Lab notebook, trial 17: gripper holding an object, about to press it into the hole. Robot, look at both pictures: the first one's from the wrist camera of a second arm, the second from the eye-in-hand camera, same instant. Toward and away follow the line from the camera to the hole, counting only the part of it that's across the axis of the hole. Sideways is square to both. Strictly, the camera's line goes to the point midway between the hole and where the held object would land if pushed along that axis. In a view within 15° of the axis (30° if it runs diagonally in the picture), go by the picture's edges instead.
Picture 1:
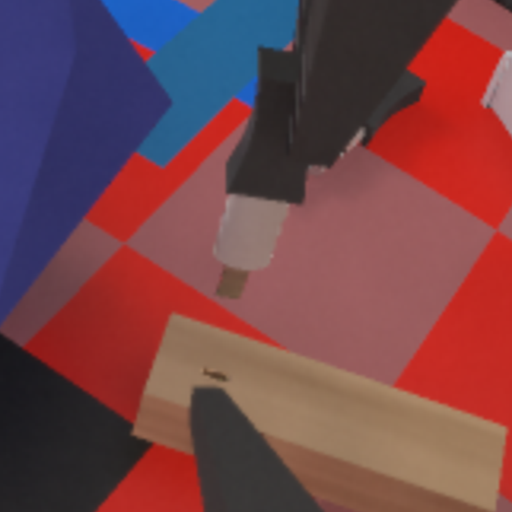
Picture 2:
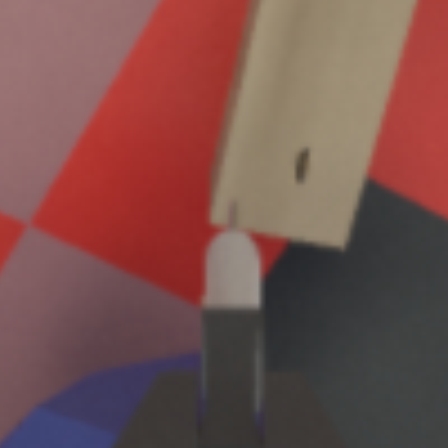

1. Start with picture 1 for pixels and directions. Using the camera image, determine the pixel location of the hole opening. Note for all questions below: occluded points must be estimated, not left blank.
(215, 374)
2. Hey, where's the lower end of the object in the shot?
(227, 295)
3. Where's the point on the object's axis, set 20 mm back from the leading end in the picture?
(256, 210)
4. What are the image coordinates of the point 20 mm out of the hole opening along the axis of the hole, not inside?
(243, 298)
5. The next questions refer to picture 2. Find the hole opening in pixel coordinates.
(301, 166)
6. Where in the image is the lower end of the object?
(233, 215)
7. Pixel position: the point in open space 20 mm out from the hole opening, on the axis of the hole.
(306, 260)
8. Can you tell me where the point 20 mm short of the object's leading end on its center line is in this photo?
(232, 318)
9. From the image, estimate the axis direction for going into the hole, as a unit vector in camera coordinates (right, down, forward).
[0.01, -0.61, 0.79]
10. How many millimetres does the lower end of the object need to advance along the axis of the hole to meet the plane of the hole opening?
10.1 mm
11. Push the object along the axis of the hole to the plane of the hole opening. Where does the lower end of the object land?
(233, 169)
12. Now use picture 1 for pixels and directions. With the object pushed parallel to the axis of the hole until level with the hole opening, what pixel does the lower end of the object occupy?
(215, 333)
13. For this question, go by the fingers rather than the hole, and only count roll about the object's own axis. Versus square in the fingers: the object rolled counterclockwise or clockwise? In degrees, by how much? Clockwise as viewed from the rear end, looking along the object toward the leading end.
Can't tell exactly from this view: somewhere between 6° clockwise and 24° counterclockwise. I'd look again from closer, or from another side.
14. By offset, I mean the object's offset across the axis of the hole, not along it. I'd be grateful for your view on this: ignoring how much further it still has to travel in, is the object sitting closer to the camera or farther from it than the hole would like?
farther
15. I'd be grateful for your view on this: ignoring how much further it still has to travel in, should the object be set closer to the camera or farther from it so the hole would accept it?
closer
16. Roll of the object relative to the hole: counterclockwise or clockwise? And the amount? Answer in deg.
Hard to tell from this view: somewhere between 7° counterclockwise and 38° counterclockwise. I'd look again from closer, or from another side.
